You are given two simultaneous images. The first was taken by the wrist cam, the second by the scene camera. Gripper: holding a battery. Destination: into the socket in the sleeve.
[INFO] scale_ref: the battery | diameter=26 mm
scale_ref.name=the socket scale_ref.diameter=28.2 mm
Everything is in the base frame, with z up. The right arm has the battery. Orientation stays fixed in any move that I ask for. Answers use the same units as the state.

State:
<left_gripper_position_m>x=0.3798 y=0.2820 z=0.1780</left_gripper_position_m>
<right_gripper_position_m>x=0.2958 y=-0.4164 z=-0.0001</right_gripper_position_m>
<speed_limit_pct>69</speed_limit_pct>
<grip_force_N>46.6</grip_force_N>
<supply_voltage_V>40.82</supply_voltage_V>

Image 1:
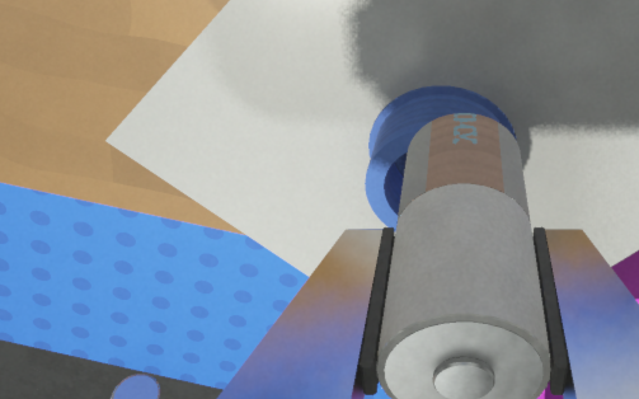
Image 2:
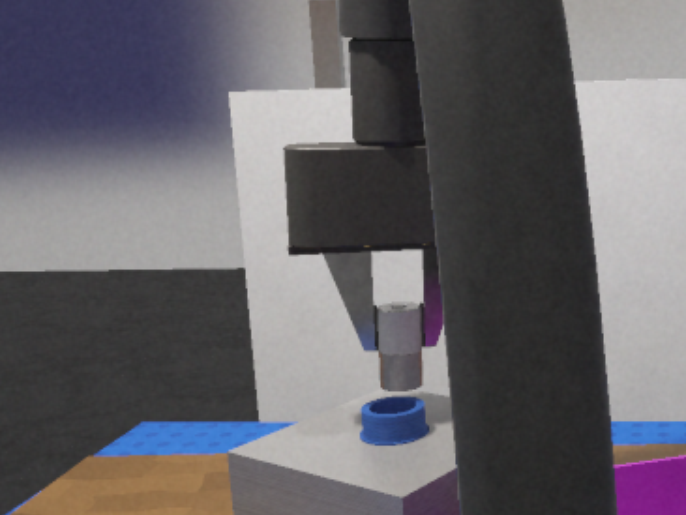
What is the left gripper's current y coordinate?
0.2820 m
